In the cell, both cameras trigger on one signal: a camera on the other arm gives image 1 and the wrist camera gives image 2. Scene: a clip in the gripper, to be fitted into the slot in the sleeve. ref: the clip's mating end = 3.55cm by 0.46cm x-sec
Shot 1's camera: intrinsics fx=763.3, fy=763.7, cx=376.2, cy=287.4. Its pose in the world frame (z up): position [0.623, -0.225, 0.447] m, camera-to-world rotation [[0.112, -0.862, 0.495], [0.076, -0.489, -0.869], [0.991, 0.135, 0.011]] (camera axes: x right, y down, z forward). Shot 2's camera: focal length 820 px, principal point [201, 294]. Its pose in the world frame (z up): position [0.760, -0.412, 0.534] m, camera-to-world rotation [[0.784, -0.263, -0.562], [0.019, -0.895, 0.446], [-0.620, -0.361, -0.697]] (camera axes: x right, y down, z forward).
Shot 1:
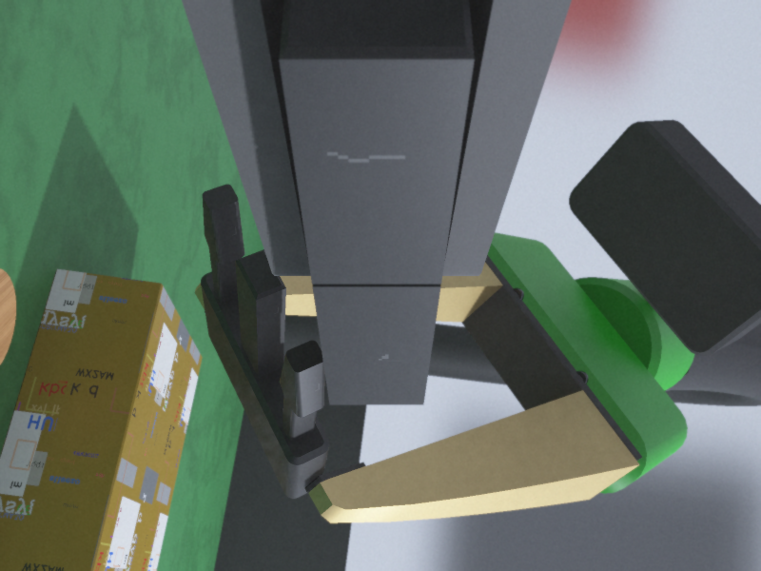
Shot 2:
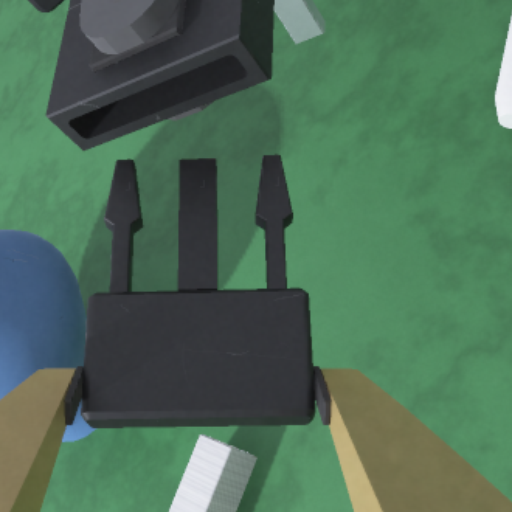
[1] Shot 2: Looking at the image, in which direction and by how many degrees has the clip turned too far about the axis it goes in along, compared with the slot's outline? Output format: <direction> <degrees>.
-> clockwise 28.7
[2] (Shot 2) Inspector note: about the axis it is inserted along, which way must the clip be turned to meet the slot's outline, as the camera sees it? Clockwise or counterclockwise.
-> counterclockwise
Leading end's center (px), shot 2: [198, 163]
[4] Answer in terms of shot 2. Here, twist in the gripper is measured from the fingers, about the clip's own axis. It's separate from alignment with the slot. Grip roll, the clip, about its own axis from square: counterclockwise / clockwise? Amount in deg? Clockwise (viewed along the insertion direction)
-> 3.2° counterclockwise
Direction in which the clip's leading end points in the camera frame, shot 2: [0.00, -0.91, 0.41]
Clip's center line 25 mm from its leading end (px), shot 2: [198, 279]
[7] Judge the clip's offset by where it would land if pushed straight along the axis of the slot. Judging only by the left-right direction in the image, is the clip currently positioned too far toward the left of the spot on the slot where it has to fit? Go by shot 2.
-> No
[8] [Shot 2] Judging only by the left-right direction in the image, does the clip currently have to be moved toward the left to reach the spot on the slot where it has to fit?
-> Yes
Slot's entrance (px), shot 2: [153, 99]
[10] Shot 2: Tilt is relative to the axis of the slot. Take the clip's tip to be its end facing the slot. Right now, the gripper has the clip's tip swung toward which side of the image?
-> Left
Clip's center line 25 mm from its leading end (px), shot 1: [261, 348]
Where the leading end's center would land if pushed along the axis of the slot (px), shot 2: [199, 151]
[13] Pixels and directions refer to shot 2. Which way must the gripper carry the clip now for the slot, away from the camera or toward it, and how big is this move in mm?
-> Toward the camera, 13.0 mm.
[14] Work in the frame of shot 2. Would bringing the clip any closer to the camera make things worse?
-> No
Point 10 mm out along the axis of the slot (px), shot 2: [148, 142]
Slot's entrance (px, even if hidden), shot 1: [376, 259]
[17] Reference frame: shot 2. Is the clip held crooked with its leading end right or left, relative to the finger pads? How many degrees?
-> 0.0°
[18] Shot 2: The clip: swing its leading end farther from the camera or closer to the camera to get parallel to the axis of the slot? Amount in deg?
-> 5.5° farther
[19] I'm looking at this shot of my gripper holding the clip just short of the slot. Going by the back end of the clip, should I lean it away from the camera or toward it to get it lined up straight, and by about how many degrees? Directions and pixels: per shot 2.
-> Toward the camera, 5.5°
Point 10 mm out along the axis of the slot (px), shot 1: [376, 295]
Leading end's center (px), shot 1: [260, 272]
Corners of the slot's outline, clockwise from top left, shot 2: [65, 121], [233, 52], [250, 75], [85, 140]
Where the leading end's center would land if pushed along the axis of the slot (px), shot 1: [257, 261]
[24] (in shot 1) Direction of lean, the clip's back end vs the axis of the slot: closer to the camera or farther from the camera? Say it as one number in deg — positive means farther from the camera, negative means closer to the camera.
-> 1.2
